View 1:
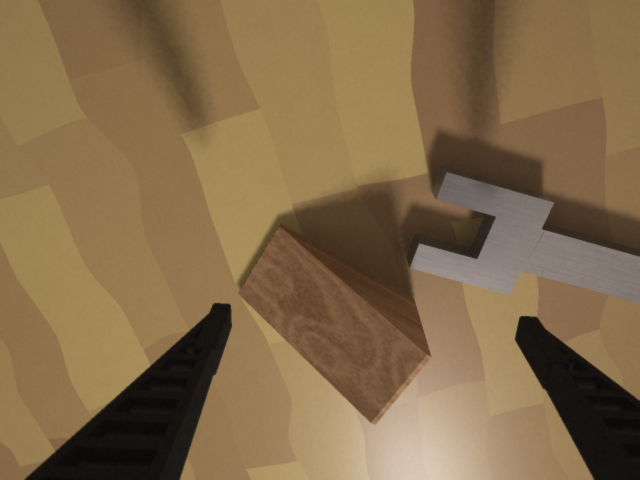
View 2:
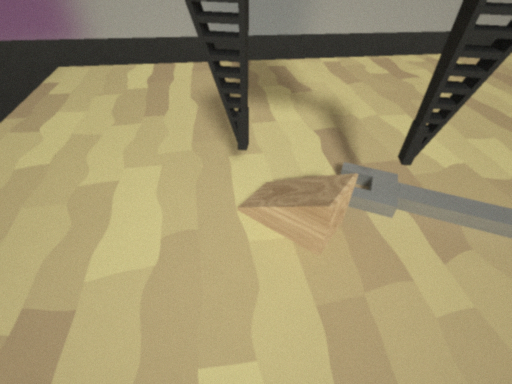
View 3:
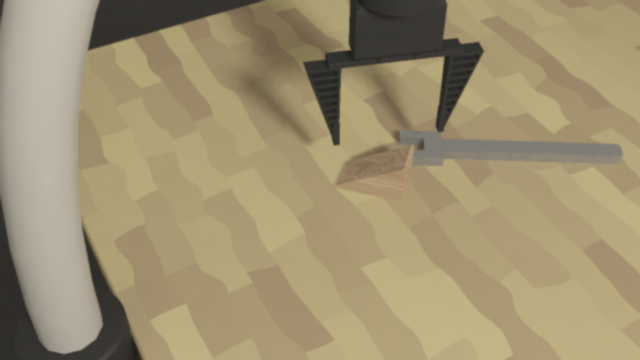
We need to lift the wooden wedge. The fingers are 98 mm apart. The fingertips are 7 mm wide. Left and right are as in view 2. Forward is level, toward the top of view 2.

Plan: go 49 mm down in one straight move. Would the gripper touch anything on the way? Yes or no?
Yes
